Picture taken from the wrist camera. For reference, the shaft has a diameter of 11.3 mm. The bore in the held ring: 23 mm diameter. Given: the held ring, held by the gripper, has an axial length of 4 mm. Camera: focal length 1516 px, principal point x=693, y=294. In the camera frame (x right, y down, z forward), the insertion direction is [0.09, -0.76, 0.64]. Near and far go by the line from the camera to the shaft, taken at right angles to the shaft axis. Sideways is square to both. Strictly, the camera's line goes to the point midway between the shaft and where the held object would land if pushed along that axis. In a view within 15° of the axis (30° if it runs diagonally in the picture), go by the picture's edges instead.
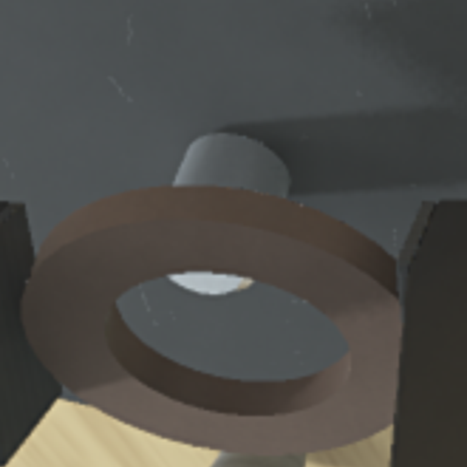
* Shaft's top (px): x=199, y=266
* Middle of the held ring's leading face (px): x=237, y=313
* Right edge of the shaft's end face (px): x=240, y=281
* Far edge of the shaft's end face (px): x=191, y=289
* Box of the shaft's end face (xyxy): [157, 238, 241, 293]
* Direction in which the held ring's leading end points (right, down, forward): [0.00, -0.78, 0.62]
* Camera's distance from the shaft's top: 16.5 cm
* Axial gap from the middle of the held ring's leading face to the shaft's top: 8.9 mm
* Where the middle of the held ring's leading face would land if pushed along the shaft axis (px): x=262, y=246

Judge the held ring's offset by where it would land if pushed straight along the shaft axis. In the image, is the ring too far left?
No

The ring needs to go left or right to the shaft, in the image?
Left

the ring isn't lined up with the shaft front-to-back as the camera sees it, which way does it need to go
back, away from the camera

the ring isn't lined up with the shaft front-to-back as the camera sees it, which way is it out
forward, toward the camera

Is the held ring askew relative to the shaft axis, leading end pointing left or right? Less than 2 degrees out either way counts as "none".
Left

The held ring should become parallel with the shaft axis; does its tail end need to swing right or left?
Left
